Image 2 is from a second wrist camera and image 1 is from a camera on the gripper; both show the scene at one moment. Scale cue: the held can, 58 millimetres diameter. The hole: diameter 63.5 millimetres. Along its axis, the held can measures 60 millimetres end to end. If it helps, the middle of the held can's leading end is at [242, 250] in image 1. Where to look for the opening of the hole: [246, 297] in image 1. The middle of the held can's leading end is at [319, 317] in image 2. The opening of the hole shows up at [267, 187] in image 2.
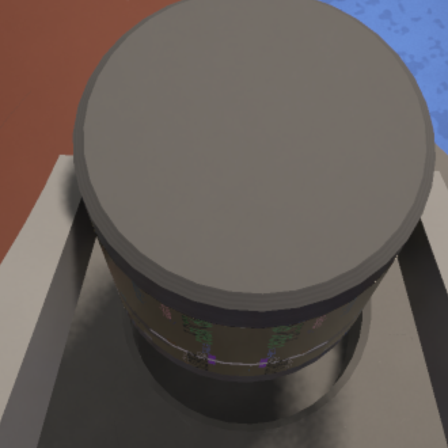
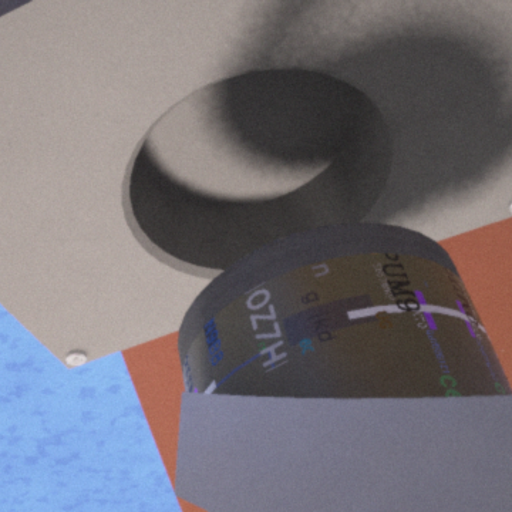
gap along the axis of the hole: 37.8 mm
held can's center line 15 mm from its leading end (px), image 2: [339, 380]
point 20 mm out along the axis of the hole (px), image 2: [288, 250]
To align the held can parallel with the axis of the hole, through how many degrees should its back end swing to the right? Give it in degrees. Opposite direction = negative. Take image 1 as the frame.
0
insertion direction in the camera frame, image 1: [-0.04, 0.48, 0.88]
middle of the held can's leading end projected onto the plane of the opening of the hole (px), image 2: [276, 189]
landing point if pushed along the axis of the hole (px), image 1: [237, 297]
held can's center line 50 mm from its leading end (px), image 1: [253, 152]
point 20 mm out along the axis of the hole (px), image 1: [250, 275]
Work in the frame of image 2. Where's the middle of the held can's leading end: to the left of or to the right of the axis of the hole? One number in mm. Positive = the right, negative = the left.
+1.8
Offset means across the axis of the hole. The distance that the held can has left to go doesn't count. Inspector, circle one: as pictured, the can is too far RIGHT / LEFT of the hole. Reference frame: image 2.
Right
